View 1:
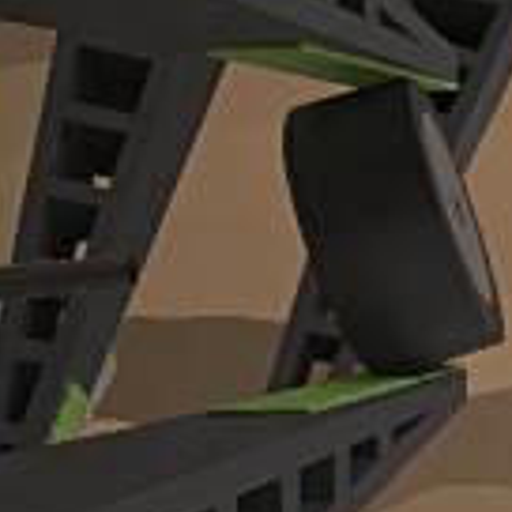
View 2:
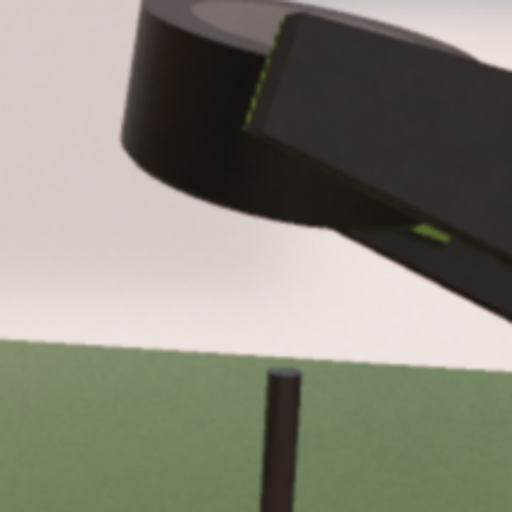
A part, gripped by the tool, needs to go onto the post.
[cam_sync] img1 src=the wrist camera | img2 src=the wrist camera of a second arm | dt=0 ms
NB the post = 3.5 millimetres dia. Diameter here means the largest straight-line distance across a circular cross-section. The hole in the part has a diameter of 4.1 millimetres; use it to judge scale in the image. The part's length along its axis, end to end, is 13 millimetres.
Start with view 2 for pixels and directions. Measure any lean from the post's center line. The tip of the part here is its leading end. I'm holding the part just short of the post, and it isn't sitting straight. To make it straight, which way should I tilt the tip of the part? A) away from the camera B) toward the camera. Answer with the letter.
B
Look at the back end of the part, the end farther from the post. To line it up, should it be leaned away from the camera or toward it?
Away
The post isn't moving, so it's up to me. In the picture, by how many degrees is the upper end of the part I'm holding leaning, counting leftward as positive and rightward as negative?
-9°
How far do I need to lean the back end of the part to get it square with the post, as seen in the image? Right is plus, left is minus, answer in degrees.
-9°
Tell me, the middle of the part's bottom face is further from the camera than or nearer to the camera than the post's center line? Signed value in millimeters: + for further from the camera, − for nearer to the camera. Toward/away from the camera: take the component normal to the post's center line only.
-1.3
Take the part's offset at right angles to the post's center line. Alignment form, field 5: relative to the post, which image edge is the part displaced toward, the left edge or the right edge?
Left edge
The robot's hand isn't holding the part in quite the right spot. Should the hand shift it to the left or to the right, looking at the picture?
It should shift it to the right.
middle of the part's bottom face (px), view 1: (336, 246)
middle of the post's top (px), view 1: (133, 271)
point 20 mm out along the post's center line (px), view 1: (341, 253)
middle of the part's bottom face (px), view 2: (283, 174)
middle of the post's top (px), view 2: (284, 371)
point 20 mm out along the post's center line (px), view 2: (297, 167)
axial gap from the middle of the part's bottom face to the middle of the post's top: 19.4 mm
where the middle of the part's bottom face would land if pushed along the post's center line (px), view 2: (271, 373)
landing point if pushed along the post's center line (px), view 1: (137, 263)
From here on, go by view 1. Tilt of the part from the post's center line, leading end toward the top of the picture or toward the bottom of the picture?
down
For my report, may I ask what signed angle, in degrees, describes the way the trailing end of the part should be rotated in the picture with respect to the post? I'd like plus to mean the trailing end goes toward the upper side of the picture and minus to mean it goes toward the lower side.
-13°
